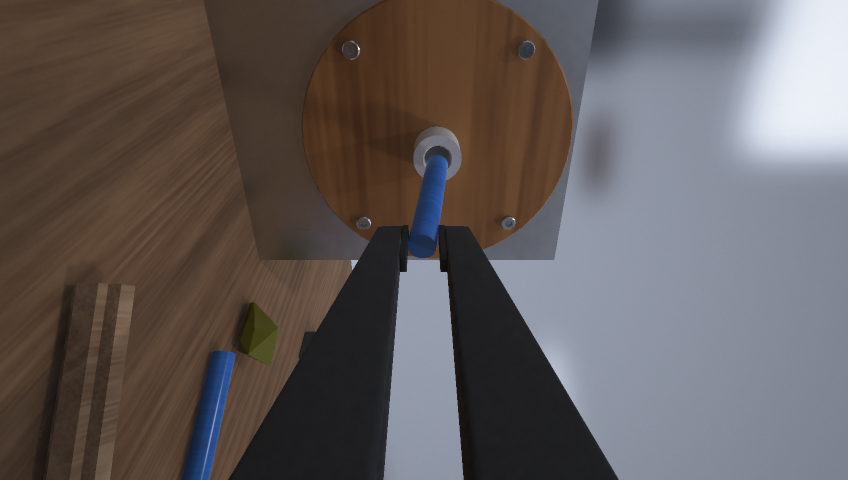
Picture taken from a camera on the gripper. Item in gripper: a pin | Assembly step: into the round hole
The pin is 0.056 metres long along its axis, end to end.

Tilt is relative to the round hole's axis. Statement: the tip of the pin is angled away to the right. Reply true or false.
true
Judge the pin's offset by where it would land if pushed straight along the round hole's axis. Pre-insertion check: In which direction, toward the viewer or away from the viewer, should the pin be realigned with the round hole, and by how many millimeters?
Toward the viewer, 1.0 mm
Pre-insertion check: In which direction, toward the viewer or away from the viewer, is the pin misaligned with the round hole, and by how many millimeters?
Away from the viewer, 1.0 mm
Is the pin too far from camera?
Yes
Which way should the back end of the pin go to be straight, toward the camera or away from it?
Toward the camera, by 6°.
